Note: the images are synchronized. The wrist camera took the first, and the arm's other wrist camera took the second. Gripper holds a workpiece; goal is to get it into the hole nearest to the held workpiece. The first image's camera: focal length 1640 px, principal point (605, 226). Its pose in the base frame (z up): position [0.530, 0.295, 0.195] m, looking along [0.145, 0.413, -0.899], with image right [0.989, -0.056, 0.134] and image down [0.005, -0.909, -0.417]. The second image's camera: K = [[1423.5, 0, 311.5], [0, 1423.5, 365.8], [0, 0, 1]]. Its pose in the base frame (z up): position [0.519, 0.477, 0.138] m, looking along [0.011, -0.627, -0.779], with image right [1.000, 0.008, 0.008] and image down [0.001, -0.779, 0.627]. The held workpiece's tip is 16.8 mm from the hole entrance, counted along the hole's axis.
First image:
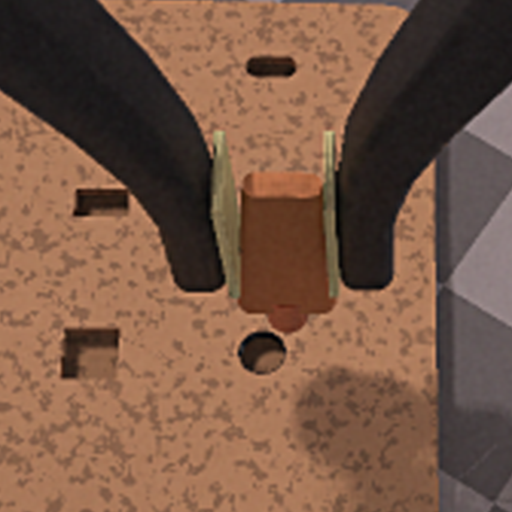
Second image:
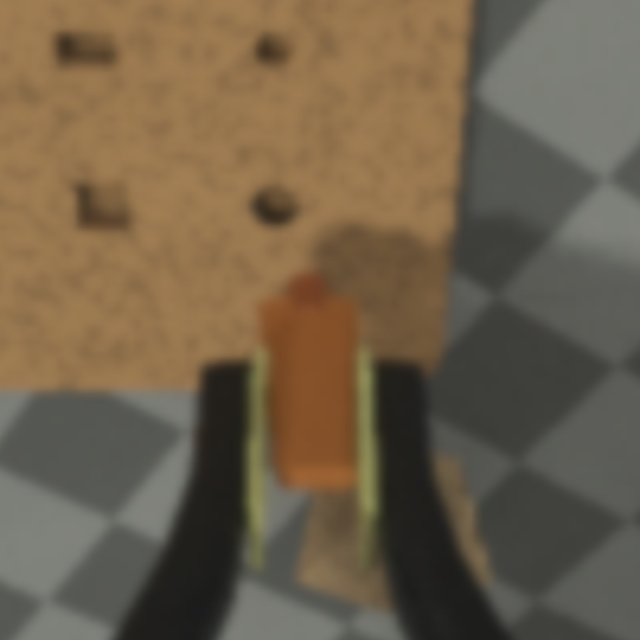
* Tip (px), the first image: (287, 315)
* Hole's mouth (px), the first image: (262, 352)
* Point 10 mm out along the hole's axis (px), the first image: (257, 326)
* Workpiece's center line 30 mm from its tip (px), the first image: (283, 208)
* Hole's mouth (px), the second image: (274, 207)
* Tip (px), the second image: (307, 287)
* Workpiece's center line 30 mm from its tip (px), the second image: (314, 442)
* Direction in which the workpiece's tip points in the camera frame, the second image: [-0.03, -0.60, 0.80]
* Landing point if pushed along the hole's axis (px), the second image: (306, 214)
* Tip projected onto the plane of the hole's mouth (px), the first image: (292, 359)
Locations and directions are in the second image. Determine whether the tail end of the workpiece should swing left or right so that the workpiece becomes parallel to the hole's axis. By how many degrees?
Left, 1°
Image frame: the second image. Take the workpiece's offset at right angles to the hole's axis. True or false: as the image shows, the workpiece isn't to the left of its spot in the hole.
True
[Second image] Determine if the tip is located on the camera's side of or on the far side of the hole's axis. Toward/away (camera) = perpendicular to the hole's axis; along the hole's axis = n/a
Far side
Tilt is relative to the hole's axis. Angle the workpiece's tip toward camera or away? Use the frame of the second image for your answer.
toward
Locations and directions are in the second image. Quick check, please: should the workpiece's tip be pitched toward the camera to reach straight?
Yes
